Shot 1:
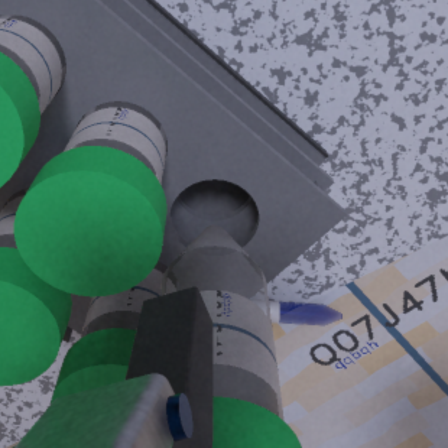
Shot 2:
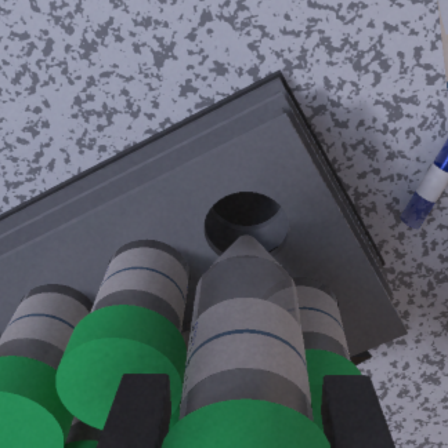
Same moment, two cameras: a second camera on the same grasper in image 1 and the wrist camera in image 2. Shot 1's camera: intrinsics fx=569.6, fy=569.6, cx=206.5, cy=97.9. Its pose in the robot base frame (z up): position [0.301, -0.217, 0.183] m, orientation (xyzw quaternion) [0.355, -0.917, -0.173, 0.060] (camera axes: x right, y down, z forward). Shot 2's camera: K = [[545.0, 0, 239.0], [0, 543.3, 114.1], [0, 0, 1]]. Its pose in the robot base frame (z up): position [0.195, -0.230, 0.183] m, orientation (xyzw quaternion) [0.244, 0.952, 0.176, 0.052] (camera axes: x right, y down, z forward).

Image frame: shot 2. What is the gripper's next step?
It's lined up and straight, so push it straight in.
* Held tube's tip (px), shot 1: (214, 234)
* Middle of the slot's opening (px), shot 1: (214, 218)
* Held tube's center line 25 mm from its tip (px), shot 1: (214, 296)
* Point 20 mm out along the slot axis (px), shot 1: (214, 262)
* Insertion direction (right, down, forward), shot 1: [0.01, -0.36, 0.93]
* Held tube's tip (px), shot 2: (246, 244)
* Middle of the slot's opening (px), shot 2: (246, 229)
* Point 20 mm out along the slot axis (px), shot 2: (246, 270)
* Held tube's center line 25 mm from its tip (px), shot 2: (246, 303)
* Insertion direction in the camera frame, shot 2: [0.01, -0.36, 0.93]
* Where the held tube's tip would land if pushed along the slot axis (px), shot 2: (246, 229)
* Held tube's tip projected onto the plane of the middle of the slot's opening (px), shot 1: (214, 218)
